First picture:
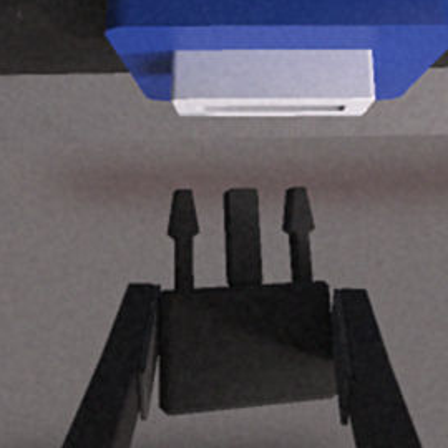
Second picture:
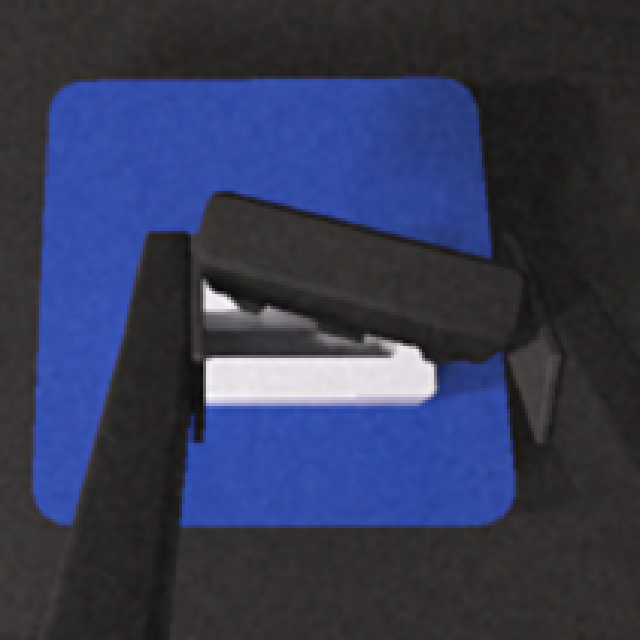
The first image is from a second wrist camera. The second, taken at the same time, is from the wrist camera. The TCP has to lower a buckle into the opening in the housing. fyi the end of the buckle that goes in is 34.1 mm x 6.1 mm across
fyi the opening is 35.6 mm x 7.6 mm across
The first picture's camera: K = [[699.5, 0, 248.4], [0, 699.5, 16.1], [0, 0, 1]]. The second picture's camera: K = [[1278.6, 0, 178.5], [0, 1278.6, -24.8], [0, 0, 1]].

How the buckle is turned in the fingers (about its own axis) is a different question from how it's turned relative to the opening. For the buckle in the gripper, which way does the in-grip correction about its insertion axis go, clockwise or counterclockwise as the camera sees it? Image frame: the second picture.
counterclockwise
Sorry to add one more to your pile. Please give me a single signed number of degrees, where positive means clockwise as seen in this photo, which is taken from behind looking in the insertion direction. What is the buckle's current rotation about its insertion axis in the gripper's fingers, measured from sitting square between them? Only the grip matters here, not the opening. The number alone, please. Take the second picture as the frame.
16
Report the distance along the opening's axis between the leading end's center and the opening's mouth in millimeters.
19.1 mm
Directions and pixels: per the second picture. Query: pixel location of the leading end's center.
[343, 317]
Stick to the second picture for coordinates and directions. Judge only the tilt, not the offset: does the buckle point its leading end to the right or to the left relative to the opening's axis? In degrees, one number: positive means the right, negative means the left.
+3
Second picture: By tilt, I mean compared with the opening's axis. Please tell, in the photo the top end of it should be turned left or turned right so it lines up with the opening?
right
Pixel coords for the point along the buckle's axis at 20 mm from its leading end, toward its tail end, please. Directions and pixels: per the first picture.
[244, 281]
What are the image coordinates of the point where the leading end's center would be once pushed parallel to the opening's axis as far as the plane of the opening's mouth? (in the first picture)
[240, 108]
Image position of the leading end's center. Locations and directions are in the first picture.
[240, 189]
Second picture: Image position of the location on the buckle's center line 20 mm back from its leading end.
[350, 296]
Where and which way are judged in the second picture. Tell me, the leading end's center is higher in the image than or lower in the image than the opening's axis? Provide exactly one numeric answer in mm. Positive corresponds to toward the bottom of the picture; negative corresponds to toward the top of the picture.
+0.5
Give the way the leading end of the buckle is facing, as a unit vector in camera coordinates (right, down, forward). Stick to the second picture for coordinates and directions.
[0.07, 0.39, 0.92]
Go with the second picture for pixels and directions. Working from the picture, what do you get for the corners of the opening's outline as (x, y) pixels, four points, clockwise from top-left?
[173, 310], [394, 309], [398, 357], [173, 358]
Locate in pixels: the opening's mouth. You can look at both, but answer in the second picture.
[284, 333]
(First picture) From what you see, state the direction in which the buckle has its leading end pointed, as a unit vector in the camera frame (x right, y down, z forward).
[-0.05, -0.94, 0.34]
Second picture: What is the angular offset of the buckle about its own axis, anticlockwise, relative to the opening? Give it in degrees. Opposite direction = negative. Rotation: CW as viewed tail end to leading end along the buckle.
-16
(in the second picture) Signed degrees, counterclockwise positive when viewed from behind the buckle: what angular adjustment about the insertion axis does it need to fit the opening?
+16
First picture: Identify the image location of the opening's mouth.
[271, 108]
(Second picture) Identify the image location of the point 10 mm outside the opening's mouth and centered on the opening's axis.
[287, 323]
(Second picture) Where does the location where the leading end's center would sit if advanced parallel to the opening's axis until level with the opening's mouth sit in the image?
[333, 337]
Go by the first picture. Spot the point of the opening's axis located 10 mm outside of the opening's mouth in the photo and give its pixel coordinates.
[272, 150]
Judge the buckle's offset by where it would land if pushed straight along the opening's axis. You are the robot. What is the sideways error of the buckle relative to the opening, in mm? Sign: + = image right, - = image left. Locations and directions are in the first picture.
-7.7 mm
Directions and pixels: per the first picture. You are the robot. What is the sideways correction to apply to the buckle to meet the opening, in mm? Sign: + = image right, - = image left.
+7.7 mm
